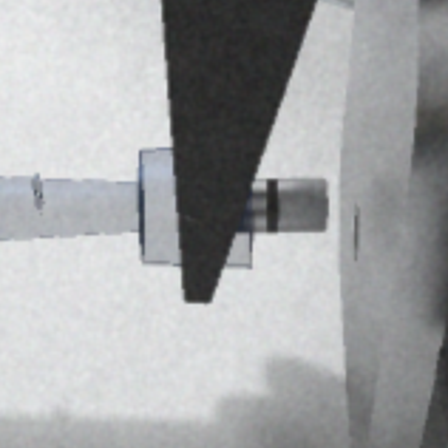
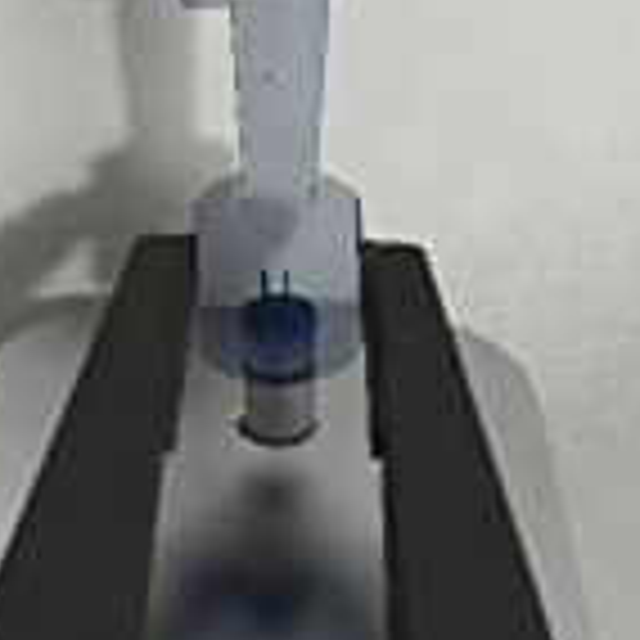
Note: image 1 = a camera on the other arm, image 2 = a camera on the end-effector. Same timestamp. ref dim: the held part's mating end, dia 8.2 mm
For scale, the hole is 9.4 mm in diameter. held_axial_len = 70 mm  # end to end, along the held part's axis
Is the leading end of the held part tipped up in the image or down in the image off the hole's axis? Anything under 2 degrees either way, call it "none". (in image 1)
none

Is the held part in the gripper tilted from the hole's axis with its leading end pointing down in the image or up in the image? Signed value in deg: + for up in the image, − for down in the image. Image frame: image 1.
1

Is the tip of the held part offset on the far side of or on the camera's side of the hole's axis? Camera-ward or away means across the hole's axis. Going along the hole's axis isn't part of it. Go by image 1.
Camera's side

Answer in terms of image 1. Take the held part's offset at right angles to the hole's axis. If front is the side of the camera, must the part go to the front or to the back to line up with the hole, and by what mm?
To the back, 4.0 mm.

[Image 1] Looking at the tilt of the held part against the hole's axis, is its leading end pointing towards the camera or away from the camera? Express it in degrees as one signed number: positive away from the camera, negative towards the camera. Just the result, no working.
1
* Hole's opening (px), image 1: (355, 234)
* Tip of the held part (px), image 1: (325, 205)
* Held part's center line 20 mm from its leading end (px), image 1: (192, 206)
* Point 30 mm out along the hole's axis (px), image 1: (159, 231)
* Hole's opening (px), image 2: (276, 422)
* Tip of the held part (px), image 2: (278, 418)
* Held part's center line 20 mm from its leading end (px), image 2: (279, 266)
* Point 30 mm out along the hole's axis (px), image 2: (285, 199)
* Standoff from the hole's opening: 4.9 mm
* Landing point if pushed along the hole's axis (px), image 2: (277, 453)
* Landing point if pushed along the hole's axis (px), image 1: (358, 205)
